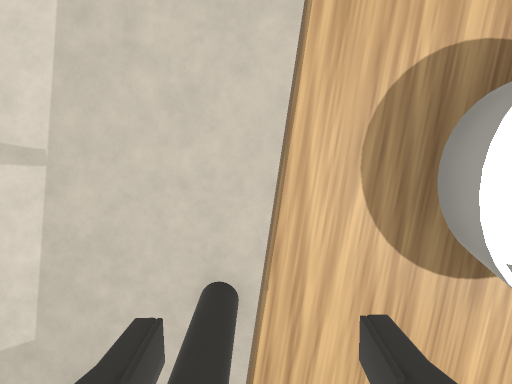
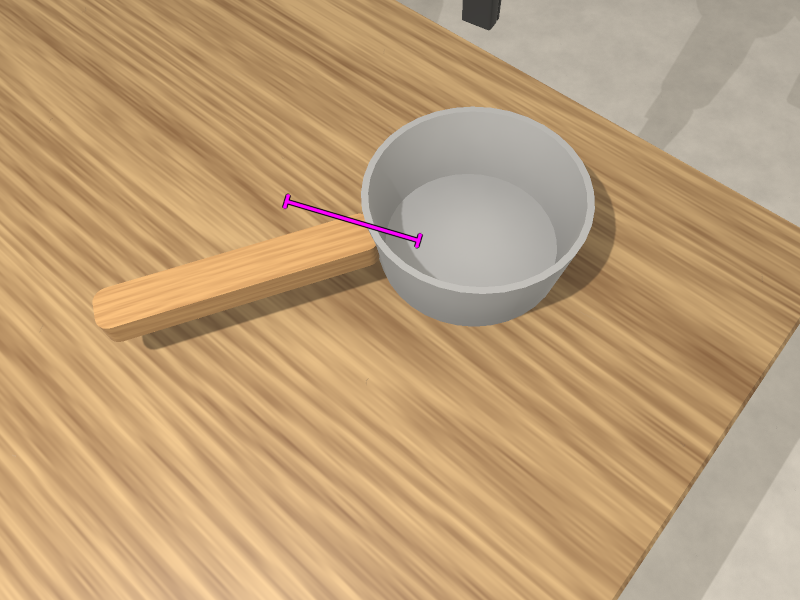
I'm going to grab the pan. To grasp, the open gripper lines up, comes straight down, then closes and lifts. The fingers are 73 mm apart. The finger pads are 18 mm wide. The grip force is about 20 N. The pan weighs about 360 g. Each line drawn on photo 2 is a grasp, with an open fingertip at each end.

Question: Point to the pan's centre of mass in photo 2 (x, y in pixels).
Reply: [451, 232]
